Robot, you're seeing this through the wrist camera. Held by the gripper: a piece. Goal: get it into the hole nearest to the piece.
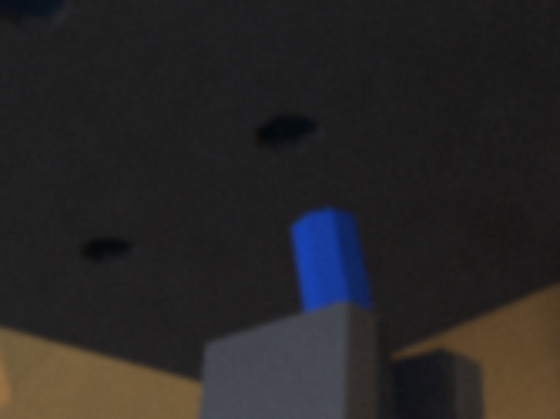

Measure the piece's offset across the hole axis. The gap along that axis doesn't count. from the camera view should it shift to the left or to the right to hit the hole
to the left

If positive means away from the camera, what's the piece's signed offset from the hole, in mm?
+2.7 mm

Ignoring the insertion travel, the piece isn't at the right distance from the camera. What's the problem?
It's too far from the camera.
